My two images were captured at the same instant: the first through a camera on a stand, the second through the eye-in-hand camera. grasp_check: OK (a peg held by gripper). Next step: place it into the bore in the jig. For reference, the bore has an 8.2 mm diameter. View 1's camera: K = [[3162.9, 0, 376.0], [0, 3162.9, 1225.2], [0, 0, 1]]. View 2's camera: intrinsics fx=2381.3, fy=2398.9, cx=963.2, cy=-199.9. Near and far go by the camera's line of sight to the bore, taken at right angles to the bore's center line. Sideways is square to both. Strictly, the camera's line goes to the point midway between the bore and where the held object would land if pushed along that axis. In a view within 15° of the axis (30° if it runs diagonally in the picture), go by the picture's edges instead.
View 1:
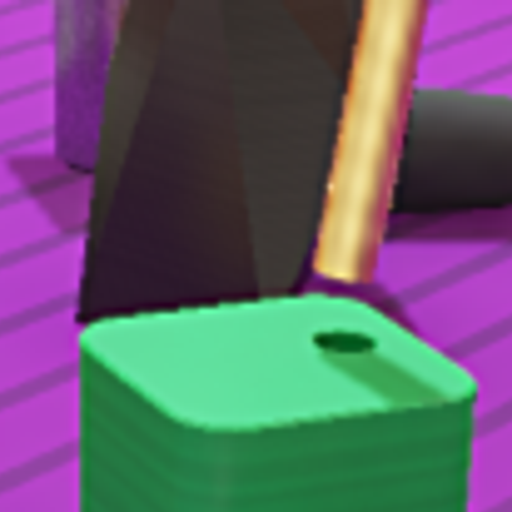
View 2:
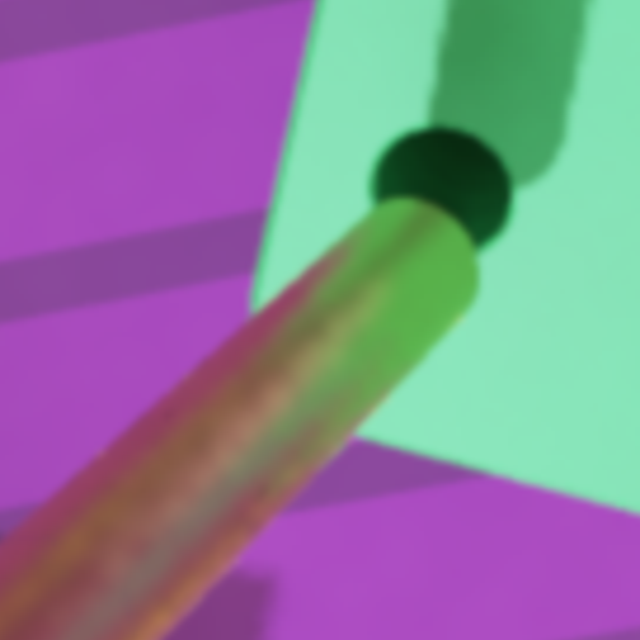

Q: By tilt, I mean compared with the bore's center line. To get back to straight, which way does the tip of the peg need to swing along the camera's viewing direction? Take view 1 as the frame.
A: Away from the camera
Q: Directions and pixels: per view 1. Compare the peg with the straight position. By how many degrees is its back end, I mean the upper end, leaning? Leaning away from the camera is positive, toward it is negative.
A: +7.6°
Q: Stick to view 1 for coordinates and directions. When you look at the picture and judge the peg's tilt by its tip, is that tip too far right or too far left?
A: The tip is too far left.
